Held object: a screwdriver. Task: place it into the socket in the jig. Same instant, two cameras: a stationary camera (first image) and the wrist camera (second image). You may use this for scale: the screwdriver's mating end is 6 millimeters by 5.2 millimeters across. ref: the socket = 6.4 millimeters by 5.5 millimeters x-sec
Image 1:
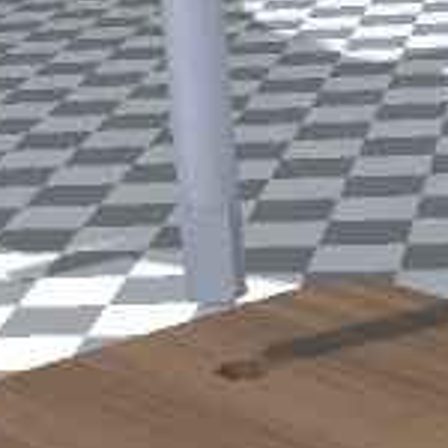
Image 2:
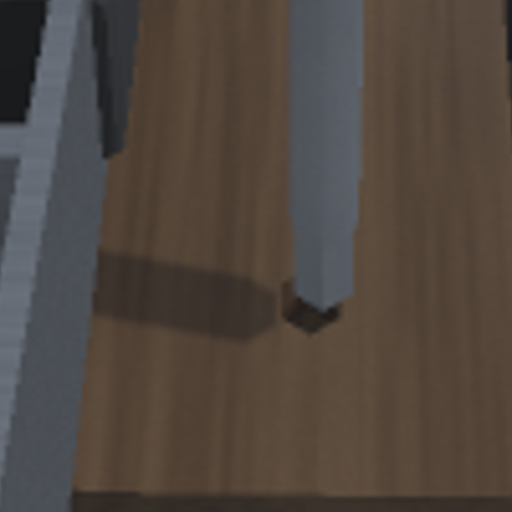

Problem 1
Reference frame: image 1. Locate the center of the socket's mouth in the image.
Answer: (245, 369)

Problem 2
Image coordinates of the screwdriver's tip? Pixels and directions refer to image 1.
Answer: (217, 298)

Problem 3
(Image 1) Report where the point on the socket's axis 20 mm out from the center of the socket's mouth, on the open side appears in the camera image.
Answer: (229, 169)

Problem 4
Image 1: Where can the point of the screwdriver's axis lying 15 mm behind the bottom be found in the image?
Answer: (204, 148)

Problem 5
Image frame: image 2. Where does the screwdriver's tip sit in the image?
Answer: (323, 279)

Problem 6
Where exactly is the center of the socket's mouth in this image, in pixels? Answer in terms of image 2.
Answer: (311, 300)

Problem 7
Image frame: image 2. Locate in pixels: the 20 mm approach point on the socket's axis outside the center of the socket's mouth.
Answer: (312, 169)

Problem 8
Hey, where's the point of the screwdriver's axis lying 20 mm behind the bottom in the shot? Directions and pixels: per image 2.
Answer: (325, 143)

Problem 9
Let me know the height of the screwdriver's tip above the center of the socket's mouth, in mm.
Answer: 7.0 mm

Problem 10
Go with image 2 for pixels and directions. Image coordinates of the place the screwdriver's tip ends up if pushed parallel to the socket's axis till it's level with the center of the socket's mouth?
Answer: (323, 323)

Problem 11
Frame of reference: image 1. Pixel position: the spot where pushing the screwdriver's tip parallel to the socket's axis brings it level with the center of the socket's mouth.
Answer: (223, 367)

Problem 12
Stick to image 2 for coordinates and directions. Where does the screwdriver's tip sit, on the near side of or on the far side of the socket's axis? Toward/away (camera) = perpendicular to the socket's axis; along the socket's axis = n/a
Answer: Near side

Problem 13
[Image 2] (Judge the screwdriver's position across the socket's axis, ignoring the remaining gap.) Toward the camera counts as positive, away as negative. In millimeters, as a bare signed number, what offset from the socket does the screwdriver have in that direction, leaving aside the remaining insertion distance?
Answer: 2.1

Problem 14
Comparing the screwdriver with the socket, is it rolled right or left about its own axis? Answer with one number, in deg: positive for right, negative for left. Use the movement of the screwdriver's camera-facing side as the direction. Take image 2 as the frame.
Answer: 0

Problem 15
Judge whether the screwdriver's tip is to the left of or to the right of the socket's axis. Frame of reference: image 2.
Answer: Right

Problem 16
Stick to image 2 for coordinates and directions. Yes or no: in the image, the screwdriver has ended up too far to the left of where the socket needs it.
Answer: No

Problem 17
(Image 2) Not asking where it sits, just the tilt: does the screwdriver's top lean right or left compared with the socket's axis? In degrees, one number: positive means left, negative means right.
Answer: 0
